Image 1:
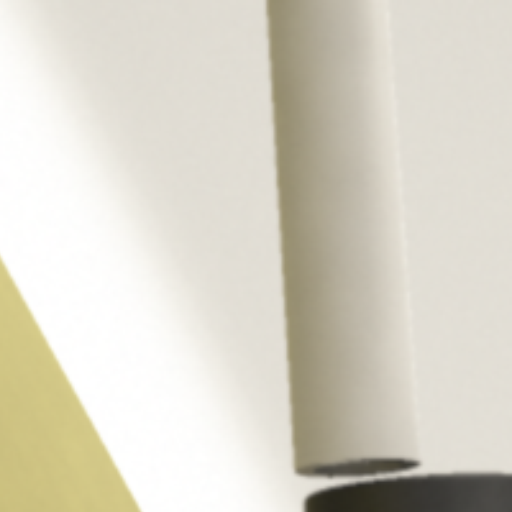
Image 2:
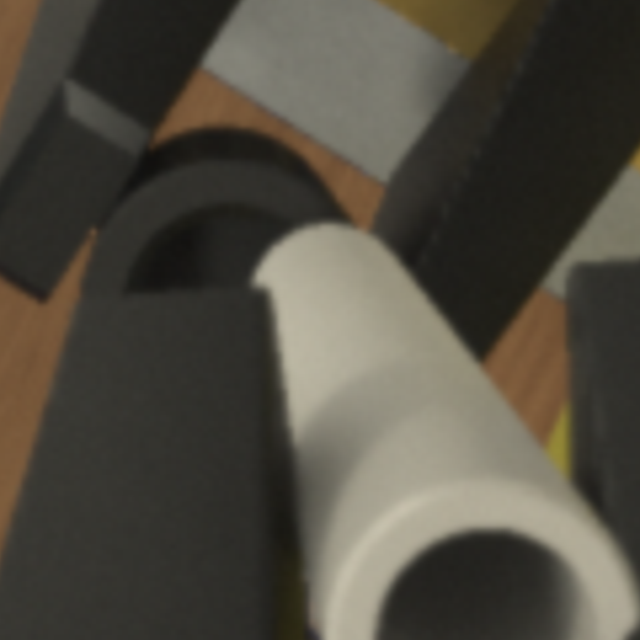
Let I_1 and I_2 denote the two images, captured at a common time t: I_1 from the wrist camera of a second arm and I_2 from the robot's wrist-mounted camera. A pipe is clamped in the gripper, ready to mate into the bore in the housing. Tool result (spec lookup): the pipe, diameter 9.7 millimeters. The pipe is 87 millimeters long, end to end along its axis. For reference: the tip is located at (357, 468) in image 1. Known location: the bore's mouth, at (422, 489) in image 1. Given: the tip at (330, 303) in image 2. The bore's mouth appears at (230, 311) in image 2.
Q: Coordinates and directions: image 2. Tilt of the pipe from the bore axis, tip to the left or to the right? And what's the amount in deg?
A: 0.0°
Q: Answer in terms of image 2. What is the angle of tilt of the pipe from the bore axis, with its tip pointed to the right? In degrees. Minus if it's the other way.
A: 0.0
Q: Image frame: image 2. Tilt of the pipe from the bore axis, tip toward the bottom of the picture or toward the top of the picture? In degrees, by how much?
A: 0.0°
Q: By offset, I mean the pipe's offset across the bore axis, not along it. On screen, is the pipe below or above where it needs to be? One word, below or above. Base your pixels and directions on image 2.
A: above
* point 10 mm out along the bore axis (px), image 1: (412, 365)
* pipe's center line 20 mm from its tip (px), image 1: (340, 214)
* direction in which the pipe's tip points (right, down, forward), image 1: [0.07, 0.99, -0.14]
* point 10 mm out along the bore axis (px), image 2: (233, 332)
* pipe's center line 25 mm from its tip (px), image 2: (355, 358)
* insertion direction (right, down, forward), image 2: [-0.07, -0.05, 1.00]
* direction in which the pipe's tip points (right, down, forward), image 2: [-0.07, -0.05, 1.00]
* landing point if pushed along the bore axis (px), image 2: (328, 300)
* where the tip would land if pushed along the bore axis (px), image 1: (359, 488)
